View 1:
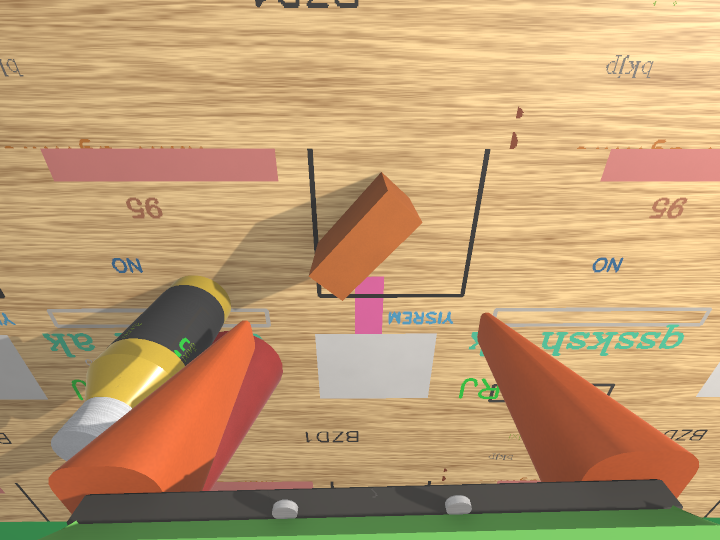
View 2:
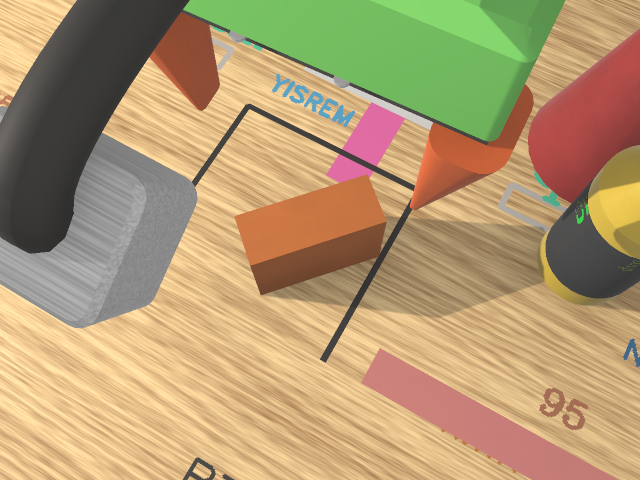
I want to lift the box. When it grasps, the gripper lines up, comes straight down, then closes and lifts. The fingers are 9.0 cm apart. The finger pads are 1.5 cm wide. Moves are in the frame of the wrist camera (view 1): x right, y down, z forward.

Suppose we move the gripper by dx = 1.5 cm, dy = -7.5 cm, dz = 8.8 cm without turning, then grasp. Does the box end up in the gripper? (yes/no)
yes

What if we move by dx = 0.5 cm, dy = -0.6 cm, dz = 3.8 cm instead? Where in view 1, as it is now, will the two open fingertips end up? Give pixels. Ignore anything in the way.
(288, 307) and (461, 301)

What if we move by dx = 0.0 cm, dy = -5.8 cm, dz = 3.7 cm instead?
(276, 207) and (452, 201)

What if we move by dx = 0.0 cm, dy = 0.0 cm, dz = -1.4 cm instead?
(239, 341) and (493, 333)

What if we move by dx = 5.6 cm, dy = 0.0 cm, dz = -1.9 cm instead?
(398, 344) and (664, 336)

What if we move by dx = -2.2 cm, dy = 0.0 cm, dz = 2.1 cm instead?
(221, 324) and (414, 318)

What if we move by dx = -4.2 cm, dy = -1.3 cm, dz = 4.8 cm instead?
(205, 293) and (369, 288)

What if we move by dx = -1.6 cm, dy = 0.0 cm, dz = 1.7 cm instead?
(229, 326) and (428, 320)

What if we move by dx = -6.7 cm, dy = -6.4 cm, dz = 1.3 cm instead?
(110, 181) and (315, 174)
